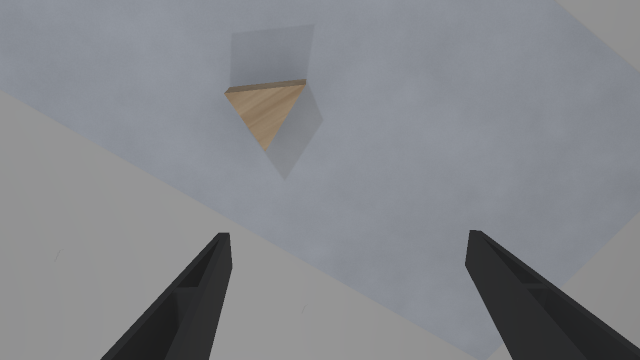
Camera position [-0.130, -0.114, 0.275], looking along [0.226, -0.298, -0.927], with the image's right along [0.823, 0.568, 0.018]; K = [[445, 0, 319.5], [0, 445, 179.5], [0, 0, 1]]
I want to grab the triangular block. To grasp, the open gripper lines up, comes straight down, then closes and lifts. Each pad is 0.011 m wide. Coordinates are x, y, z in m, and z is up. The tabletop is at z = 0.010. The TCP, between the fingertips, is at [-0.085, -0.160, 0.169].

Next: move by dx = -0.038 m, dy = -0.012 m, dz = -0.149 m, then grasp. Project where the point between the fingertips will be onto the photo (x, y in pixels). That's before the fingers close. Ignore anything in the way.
[262, 96]

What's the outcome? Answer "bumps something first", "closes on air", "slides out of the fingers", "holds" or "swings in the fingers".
holds

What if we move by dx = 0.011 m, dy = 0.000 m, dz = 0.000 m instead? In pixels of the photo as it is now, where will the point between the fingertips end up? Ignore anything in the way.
[381, 268]

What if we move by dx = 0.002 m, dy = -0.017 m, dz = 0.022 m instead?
[322, 351]

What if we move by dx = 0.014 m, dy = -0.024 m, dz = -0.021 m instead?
[336, 286]

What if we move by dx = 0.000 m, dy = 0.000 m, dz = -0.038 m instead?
[341, 193]

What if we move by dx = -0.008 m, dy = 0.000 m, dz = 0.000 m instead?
[326, 234]

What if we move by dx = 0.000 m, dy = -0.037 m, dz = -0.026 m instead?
[282, 285]

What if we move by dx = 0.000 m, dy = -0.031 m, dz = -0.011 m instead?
[289, 301]

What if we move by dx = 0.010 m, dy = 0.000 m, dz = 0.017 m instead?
[389, 305]
